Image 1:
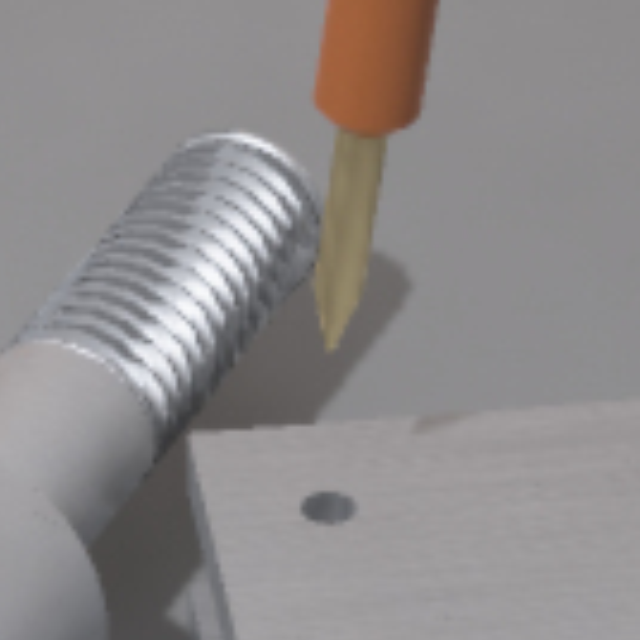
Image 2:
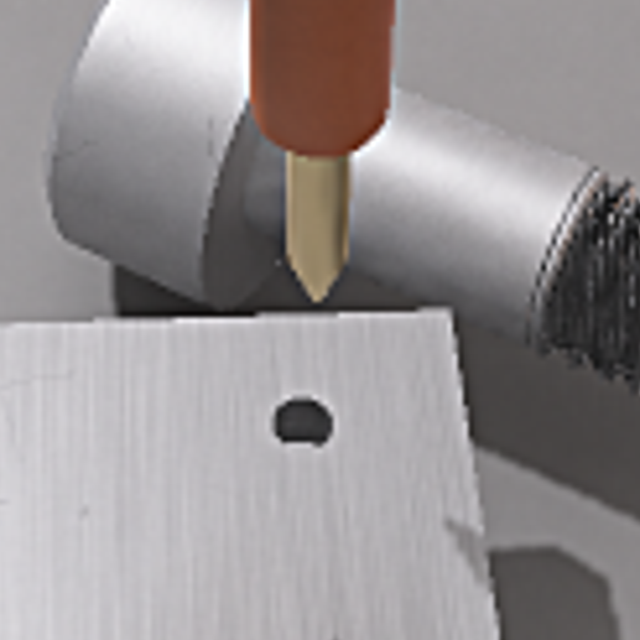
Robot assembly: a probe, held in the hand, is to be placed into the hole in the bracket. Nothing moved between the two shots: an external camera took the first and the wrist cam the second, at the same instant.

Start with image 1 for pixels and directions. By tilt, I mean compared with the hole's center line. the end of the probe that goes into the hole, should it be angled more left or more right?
right
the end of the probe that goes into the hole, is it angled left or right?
left
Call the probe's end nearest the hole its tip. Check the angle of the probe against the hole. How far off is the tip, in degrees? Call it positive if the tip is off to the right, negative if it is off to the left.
-7°
